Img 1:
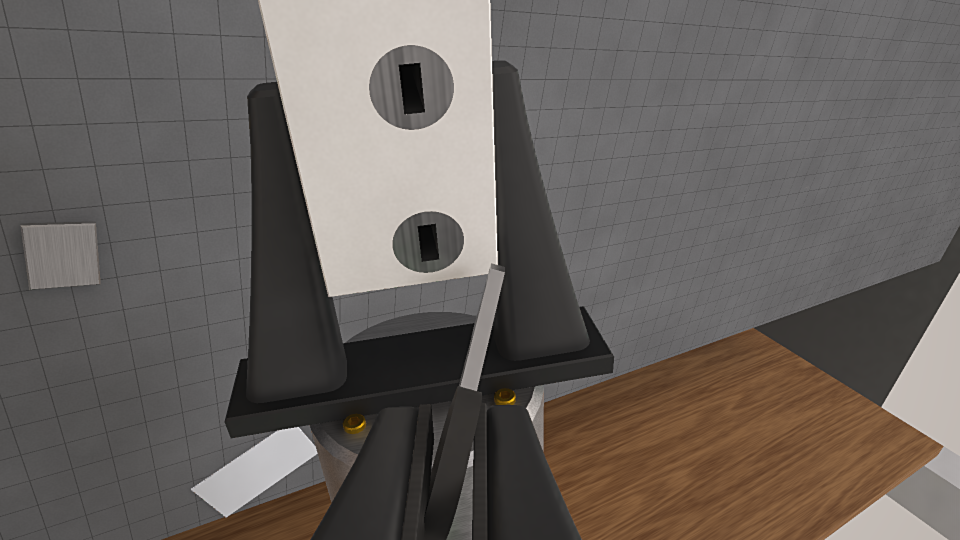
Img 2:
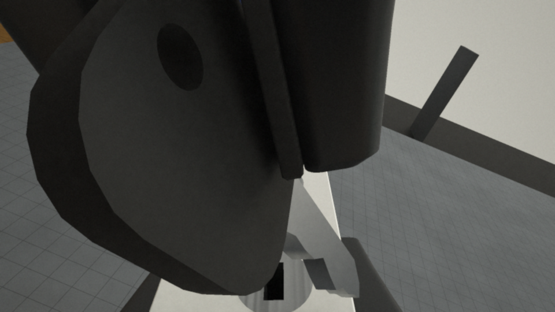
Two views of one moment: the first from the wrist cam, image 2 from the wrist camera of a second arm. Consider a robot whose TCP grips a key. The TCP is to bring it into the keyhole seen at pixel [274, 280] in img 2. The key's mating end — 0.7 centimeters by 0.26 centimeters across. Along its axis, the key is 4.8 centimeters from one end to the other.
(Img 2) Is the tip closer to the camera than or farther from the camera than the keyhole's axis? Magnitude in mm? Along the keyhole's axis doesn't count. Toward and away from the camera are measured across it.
3.8 mm closer
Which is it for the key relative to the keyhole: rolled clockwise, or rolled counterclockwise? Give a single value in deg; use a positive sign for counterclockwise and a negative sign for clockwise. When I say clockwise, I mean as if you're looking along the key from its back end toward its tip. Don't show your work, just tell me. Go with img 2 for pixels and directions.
-13.1
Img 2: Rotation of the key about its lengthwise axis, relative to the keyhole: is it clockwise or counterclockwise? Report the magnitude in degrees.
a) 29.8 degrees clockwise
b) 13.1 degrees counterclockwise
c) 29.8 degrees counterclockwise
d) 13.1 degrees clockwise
d
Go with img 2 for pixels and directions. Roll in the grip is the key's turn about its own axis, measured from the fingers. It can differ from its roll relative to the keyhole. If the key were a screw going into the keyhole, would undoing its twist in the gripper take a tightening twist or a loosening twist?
It would take a loosening twist of 12.0 degrees.
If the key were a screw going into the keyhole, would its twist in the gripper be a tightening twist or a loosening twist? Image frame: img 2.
It would be a tightening twist of 12.0 degrees.
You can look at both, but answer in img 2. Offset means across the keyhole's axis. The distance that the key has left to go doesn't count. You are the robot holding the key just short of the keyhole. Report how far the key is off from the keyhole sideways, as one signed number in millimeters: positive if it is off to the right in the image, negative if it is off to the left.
+12.1 mm
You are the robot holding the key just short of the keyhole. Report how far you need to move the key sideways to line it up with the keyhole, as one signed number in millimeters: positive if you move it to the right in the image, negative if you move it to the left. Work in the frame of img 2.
-12.1 mm
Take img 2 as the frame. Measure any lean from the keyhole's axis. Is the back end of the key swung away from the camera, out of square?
No
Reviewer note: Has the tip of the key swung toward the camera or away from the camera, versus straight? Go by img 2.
The tip has swung 20.4° away from the camera.
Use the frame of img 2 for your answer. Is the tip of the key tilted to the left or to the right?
The tip is tilted to the right.
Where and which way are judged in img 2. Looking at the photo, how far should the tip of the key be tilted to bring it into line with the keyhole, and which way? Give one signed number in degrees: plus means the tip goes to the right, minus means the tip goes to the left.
-21.2°
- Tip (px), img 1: (496, 268)
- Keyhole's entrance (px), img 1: (428, 242)
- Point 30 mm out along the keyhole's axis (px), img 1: (453, 355)
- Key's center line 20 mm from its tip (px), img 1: (473, 363)
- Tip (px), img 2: (350, 290)
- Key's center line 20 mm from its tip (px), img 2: (300, 231)
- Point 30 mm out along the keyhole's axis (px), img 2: (266, 118)
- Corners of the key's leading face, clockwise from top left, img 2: (342, 283), (359, 283), (359, 297), (341, 297)
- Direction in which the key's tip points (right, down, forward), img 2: [0.42, 0.59, 0.69]
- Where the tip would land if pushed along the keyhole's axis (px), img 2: (348, 306)
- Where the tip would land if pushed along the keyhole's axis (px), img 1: (492, 256)
